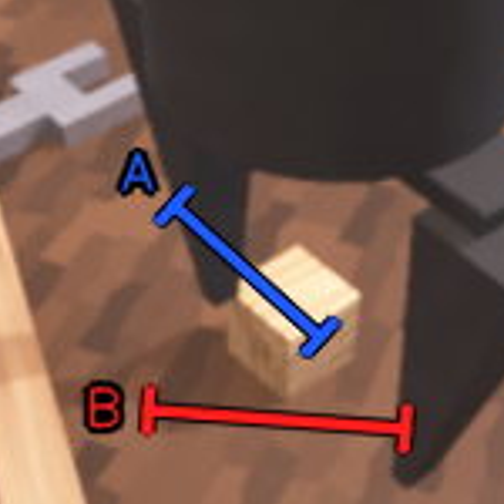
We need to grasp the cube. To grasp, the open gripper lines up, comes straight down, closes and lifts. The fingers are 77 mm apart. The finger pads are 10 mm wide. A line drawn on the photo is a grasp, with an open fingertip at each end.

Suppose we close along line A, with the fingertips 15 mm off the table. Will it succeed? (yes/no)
no
